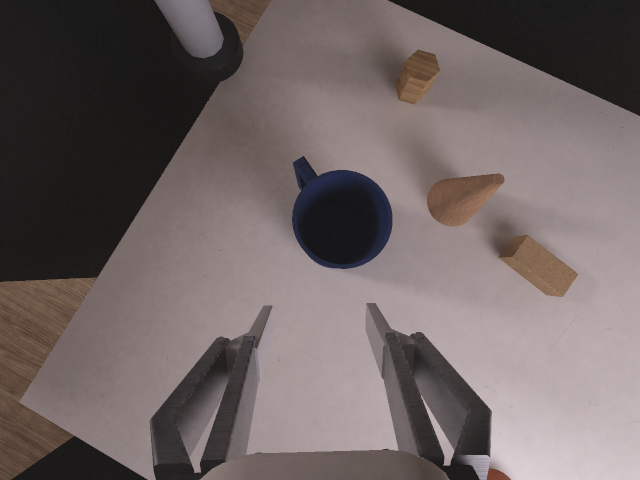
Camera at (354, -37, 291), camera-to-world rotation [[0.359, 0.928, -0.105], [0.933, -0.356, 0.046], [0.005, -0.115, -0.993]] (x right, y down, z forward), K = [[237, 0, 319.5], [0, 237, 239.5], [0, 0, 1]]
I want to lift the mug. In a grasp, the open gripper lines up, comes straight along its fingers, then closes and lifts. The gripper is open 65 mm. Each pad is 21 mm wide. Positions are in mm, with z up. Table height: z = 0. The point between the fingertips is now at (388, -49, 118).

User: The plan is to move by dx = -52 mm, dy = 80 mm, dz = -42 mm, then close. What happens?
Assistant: It's held firmly, and lifts cleanly.

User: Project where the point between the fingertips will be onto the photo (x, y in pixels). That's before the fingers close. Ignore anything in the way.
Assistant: (380, 221)

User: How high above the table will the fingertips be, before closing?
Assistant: 76 mm

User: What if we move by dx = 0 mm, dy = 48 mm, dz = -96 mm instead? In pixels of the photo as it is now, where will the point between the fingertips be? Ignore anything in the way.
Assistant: (359, 283)

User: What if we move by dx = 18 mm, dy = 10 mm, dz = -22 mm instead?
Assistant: (339, 329)
